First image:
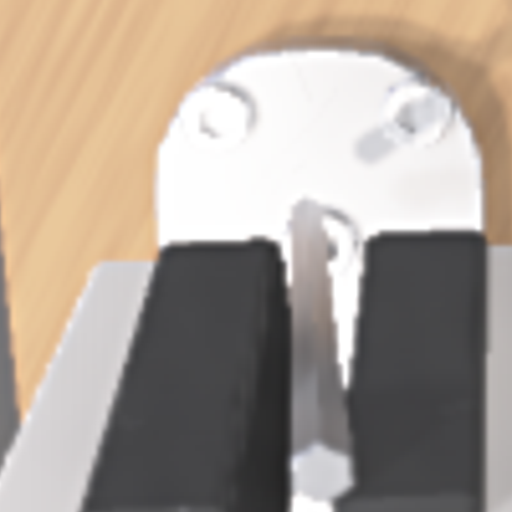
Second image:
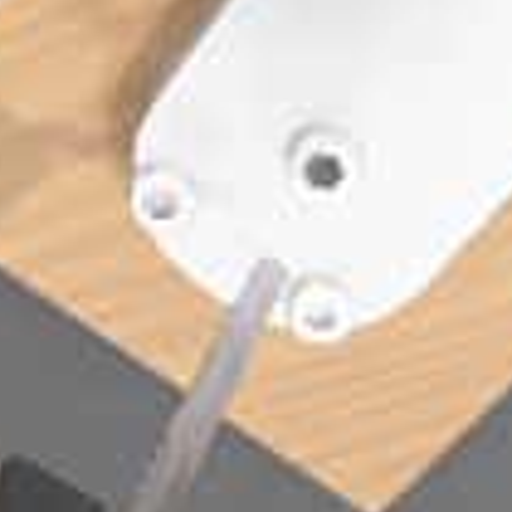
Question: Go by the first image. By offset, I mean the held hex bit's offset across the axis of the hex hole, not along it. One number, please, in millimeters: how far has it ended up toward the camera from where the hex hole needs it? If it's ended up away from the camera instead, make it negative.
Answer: +4.9 mm

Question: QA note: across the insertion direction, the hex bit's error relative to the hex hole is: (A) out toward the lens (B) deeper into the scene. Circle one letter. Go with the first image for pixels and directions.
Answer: A

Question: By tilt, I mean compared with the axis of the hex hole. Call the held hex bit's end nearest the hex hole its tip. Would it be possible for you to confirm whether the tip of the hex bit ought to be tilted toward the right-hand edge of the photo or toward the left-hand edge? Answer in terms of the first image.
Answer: It ought to be tilted toward the right-hand edge.

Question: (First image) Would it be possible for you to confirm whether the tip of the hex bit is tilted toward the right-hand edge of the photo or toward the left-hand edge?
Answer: It is tilted toward the left-hand edge.

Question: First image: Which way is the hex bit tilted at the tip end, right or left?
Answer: Left

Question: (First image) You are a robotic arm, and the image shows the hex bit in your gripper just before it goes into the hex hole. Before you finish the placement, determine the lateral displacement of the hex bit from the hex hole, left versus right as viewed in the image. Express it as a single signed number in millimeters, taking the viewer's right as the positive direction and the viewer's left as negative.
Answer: -1.4 mm

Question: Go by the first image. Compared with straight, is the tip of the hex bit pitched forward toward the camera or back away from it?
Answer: The tip is pitched back away from the camera.

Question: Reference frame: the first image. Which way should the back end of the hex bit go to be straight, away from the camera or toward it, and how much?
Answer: Away from the camera, 5.7 degrees.
